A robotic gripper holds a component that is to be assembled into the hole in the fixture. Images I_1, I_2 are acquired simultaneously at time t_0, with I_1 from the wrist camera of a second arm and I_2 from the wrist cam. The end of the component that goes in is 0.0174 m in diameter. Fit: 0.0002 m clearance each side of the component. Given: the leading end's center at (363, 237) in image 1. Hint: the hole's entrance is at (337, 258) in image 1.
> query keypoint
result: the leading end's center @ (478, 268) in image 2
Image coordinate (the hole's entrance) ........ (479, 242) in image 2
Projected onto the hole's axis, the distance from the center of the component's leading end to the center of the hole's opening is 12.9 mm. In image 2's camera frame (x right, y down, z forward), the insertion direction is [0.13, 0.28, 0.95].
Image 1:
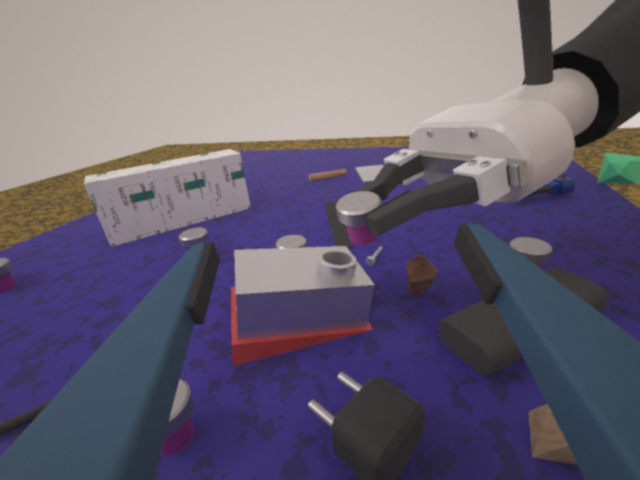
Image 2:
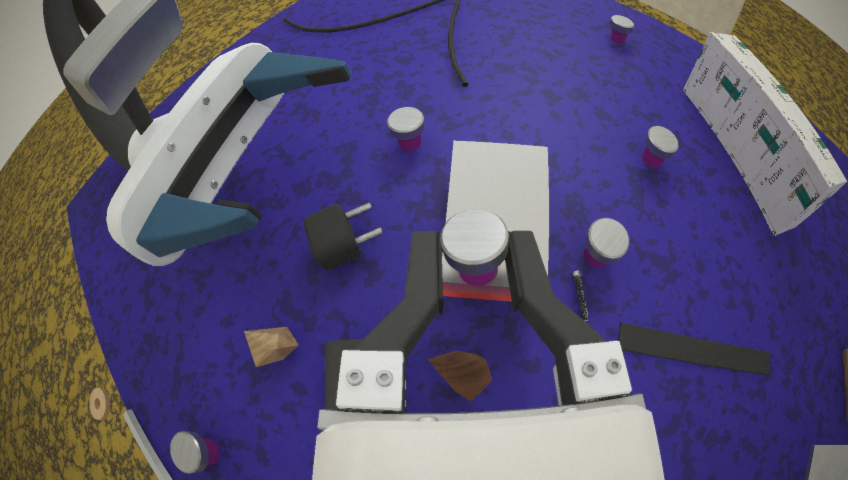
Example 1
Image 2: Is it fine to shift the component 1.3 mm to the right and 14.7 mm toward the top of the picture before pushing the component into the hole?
Not yet. Tilt the component's back end 4° to the right and 19° toward the bottom of the picture, pivoting on its leading end. Then make that move, and slide it straight in.

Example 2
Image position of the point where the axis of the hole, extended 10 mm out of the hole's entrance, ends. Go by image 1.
(339, 242)

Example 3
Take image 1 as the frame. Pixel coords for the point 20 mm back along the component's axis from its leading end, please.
(358, 207)

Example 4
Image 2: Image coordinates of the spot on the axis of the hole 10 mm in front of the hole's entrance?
(479, 235)

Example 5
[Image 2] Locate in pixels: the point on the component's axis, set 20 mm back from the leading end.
(474, 240)

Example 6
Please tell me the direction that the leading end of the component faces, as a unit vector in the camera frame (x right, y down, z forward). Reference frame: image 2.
[0.19, 0.58, 0.79]

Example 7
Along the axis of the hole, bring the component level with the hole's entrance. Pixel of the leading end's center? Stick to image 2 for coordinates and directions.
(477, 274)

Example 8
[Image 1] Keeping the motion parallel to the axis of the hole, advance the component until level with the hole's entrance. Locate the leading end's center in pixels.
(360, 256)
